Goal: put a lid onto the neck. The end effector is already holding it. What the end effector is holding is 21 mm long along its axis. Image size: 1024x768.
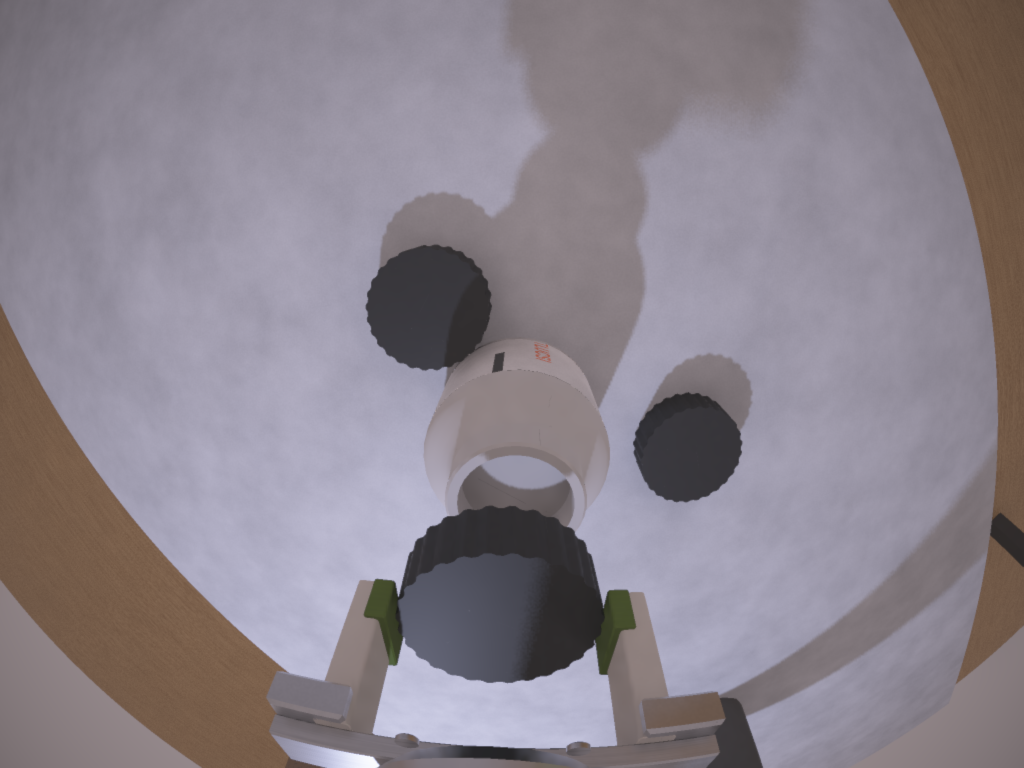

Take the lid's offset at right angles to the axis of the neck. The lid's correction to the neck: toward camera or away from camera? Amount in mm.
Toward camera, 4.4 mm.

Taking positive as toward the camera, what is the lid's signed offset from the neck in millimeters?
-4.4 mm

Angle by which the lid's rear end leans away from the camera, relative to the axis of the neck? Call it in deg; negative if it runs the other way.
1
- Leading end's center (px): [500, 580]
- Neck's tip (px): [515, 506]
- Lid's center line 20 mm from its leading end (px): [500, 626]
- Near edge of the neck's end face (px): [518, 446]
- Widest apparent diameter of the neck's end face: 137 px
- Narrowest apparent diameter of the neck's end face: 111 px
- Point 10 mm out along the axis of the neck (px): [515, 522]
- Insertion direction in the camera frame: [0.02, -0.35, 0.94]
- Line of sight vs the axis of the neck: 35 degrees
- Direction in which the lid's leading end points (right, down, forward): [-0.02, -0.36, 0.93]
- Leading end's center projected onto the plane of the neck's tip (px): [503, 515]
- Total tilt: 2 degrees
